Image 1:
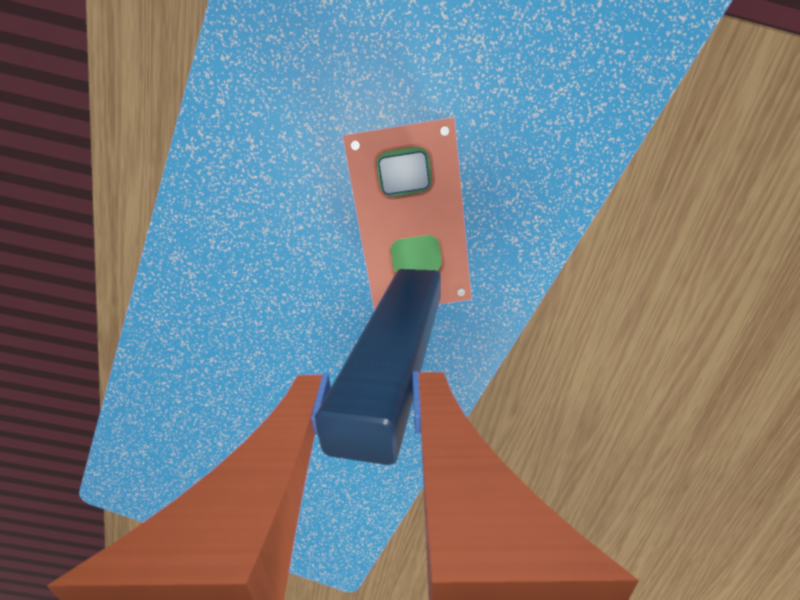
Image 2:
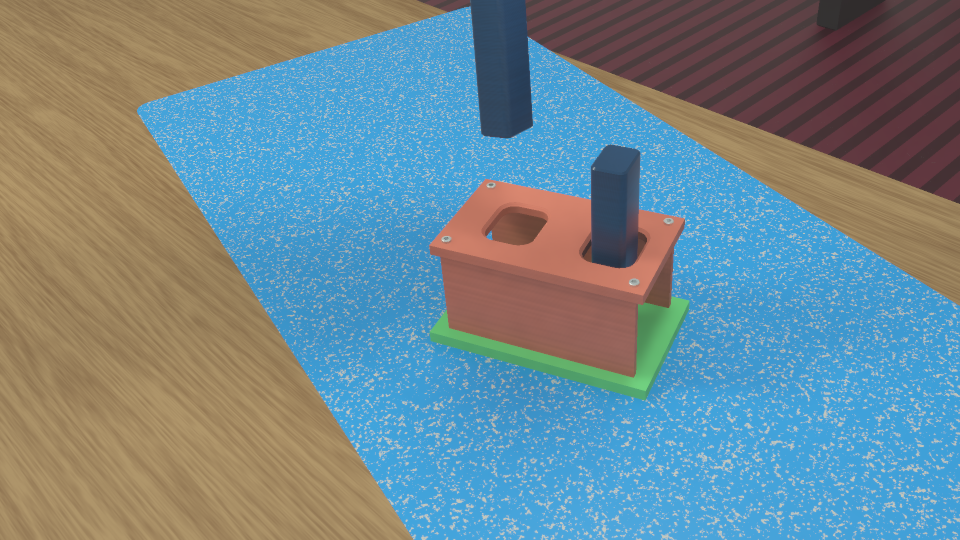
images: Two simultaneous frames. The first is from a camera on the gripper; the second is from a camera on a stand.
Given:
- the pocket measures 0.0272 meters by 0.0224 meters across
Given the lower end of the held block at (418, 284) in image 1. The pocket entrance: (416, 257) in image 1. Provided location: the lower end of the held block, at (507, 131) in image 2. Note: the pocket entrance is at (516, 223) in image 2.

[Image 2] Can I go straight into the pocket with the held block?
Not yet. Tilt the held block's back end 14° nearer to the camera, pivoting on its tip. Turn it 7° anticlockwise, as seen from its back end. Then push it straight in.
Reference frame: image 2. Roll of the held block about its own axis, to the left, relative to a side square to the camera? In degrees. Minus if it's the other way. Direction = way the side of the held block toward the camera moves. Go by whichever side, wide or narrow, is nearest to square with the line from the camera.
34
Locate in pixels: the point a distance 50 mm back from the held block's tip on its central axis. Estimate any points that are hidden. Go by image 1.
(392, 349)
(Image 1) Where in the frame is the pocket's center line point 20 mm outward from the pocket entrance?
(417, 266)
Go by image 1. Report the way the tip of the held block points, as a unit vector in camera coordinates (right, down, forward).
[0.21, -0.45, 0.87]
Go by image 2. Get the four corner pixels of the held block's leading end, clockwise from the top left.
(481, 135), (505, 124), (533, 126), (509, 138)
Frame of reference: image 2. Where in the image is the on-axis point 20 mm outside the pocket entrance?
(514, 183)
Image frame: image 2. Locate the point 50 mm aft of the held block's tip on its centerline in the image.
(498, 4)
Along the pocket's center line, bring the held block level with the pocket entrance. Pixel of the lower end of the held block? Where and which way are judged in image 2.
(513, 221)
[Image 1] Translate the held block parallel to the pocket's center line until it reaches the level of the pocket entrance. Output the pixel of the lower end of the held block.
(415, 261)
